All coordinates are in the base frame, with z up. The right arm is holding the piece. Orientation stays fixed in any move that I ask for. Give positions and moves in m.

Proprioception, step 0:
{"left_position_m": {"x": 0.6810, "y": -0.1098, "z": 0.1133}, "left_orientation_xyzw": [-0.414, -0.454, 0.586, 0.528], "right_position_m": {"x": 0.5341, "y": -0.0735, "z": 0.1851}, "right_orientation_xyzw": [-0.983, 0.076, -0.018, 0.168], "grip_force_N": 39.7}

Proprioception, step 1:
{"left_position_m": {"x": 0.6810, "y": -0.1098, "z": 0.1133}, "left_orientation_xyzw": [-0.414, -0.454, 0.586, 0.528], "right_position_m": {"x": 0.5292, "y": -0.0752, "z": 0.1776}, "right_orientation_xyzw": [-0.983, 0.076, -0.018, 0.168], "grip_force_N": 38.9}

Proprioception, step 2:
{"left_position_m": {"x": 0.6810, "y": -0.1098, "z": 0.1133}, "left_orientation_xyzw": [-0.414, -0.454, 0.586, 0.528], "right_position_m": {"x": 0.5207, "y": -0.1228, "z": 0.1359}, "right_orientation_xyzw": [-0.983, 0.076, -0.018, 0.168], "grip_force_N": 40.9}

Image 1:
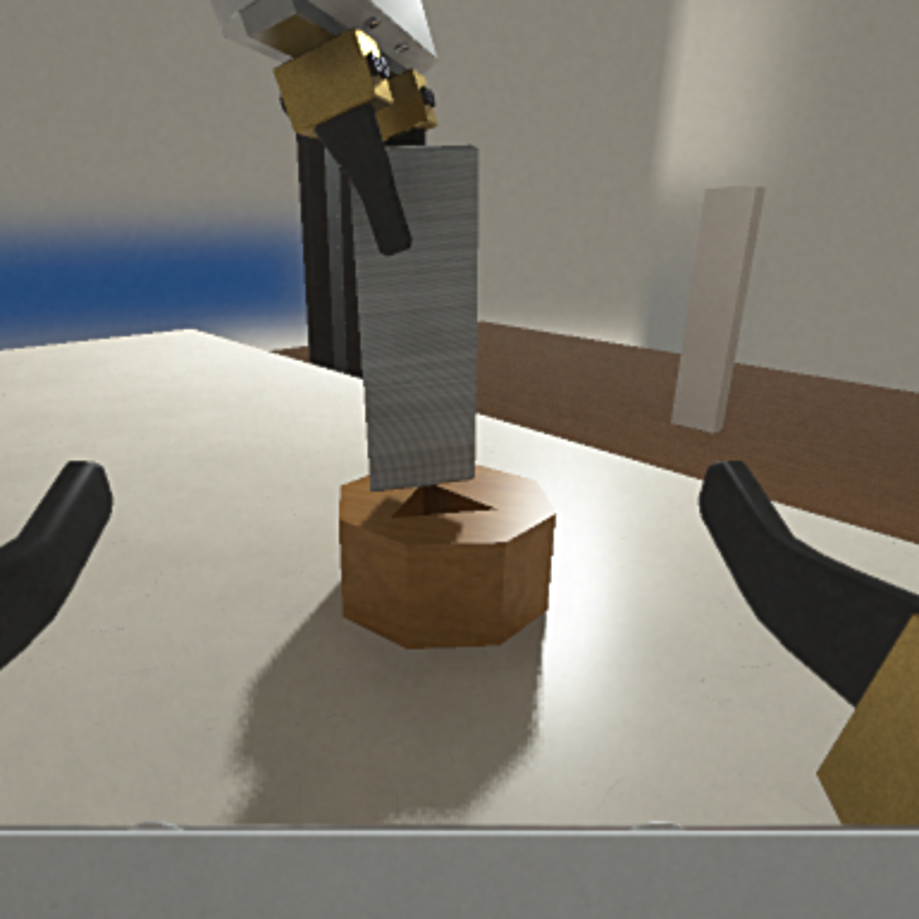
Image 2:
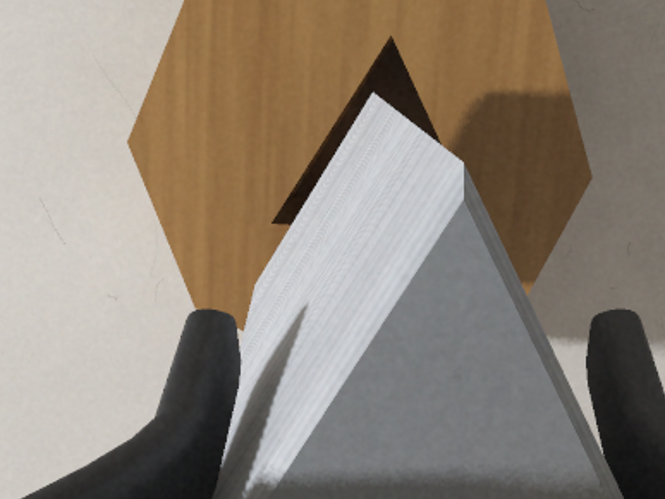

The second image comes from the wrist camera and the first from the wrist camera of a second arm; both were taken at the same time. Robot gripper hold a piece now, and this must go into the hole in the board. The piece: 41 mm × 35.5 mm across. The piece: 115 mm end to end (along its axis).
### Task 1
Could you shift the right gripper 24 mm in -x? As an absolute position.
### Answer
{"x": 0.4967, "y": -0.1228, "z": 0.1359}
